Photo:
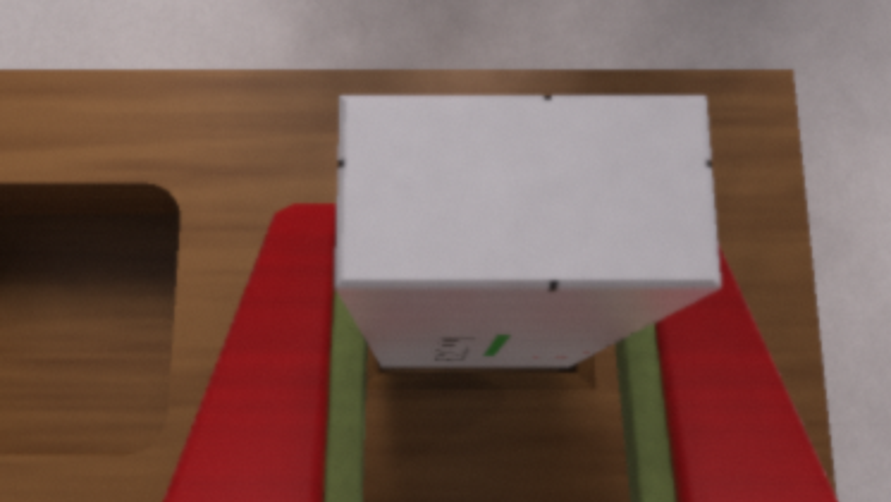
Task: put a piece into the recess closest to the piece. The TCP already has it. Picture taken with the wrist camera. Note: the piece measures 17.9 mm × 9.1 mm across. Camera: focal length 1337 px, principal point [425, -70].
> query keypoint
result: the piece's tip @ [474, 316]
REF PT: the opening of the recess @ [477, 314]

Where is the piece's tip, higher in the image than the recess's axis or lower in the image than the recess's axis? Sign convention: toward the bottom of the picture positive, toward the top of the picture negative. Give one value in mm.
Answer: 1
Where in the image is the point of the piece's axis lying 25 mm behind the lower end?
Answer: [485, 289]
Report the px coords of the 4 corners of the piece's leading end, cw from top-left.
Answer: [382, 268], [565, 268], [569, 366], [381, 366]
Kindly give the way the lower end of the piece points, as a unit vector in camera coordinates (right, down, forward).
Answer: [0.00, 0.36, 0.93]
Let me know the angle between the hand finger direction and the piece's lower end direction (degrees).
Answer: 69
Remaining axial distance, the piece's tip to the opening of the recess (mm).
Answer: Can't tell exactly when looking along the axis: probably 0 to 6 mm. A side view would settle it.
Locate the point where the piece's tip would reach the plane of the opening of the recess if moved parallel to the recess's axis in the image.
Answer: [473, 320]
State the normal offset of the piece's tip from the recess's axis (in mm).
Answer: 1
